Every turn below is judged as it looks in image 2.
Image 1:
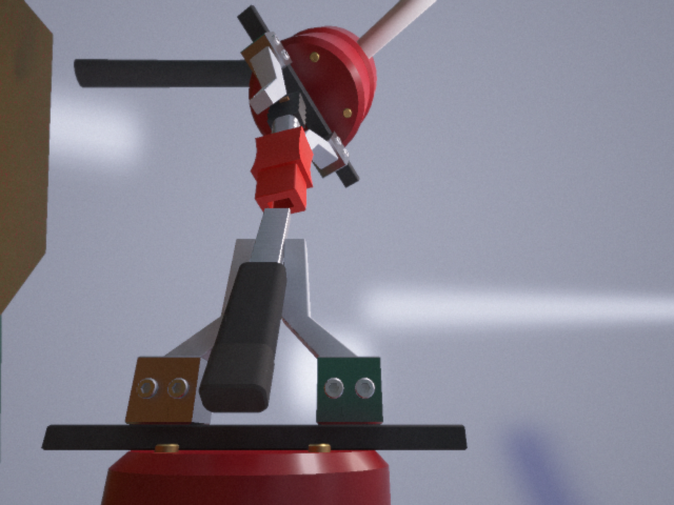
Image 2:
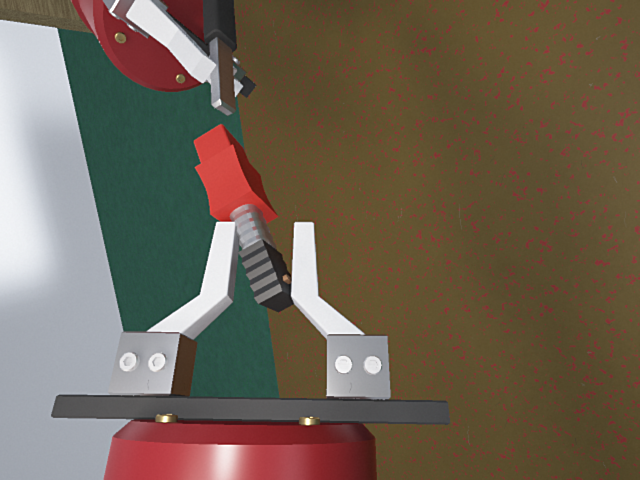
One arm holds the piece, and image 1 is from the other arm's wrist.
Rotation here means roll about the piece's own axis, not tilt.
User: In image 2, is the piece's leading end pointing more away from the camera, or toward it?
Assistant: away

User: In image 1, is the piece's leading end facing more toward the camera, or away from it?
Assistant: toward

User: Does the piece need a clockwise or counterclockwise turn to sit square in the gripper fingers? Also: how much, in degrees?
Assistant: clockwise, 19°

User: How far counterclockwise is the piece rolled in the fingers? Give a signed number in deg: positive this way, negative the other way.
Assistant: +19
